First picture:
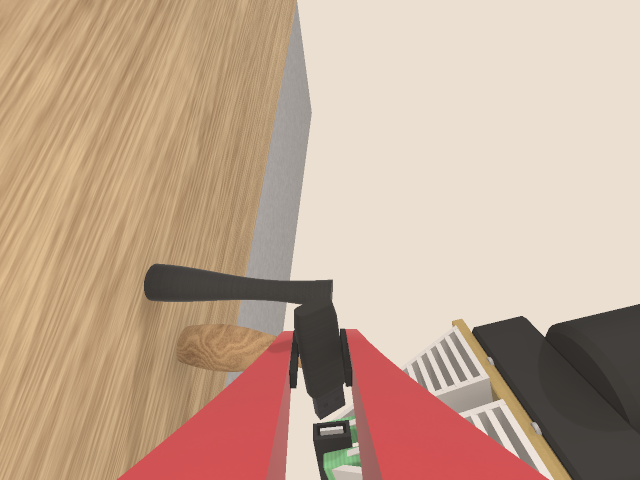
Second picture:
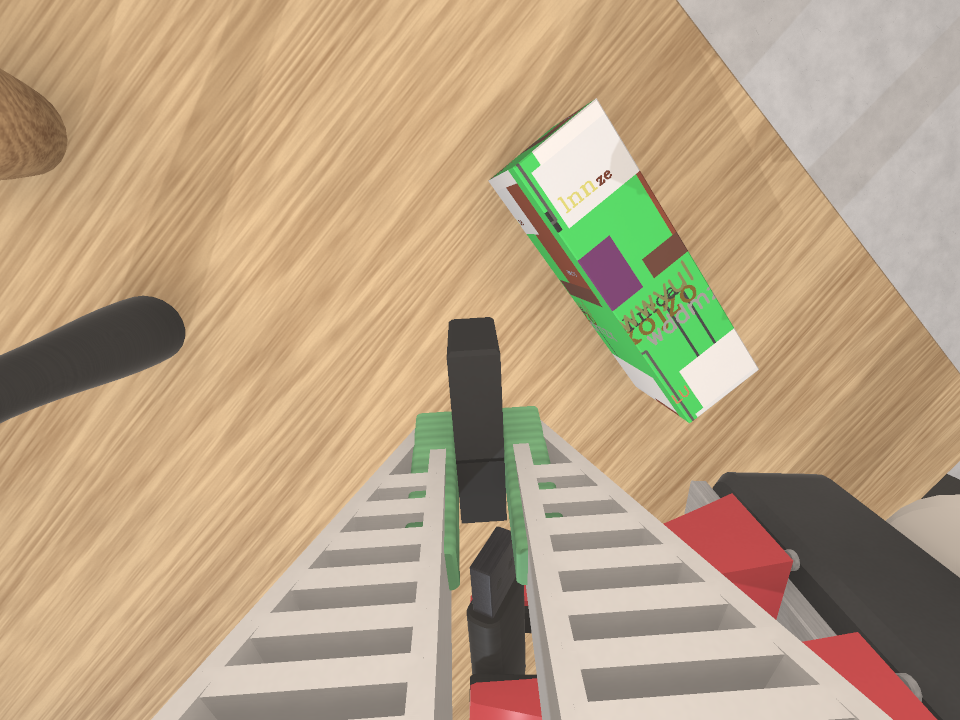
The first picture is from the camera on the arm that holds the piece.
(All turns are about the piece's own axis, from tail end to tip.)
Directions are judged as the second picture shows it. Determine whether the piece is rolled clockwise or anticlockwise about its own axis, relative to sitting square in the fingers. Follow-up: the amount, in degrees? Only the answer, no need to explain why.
Clockwise, 29°

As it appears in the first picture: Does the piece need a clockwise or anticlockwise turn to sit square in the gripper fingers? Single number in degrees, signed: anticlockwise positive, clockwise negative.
-29

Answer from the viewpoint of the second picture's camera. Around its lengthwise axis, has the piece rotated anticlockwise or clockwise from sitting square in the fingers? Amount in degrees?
Clockwise, 29°

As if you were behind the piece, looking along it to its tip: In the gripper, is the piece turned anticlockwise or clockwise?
Anticlockwise

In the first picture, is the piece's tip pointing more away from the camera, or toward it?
Away
